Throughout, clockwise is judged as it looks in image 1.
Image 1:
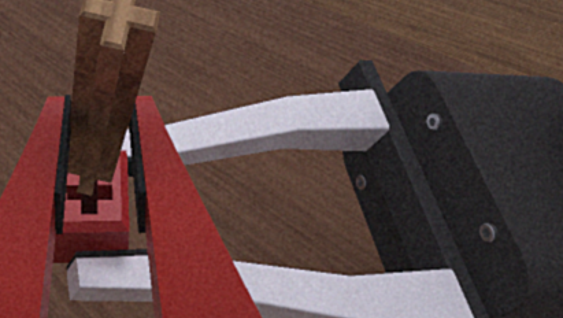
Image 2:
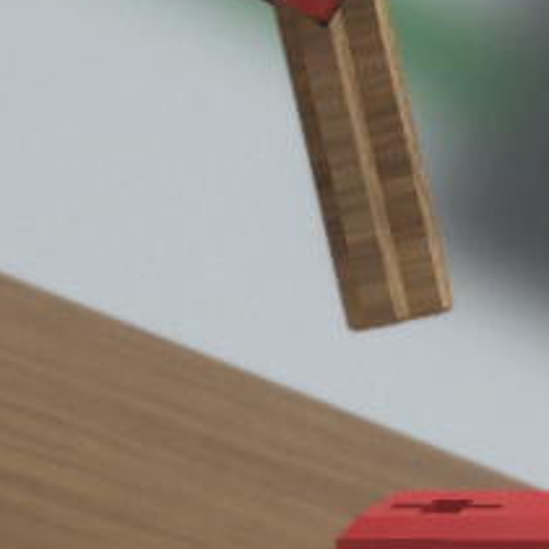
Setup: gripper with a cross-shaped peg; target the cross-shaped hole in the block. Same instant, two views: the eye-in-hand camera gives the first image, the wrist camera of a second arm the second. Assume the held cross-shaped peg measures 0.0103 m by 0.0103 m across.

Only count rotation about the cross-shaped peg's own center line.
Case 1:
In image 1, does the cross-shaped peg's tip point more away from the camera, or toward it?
away
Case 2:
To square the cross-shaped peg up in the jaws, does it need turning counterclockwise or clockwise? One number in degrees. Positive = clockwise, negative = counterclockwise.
-13
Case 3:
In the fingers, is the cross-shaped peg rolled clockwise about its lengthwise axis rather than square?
yes
